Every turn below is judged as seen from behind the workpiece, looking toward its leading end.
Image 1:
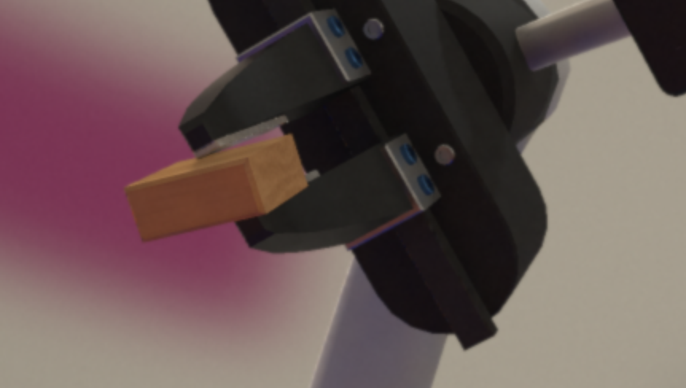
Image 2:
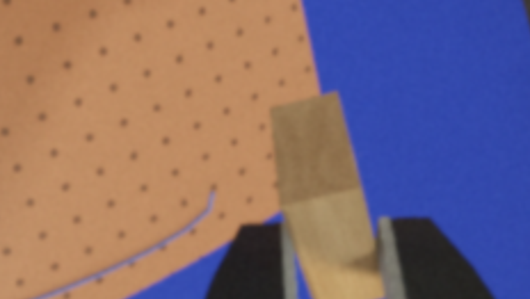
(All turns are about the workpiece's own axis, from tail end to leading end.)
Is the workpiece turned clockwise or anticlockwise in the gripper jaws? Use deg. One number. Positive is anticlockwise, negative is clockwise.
14.6

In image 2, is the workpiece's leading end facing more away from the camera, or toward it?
Away
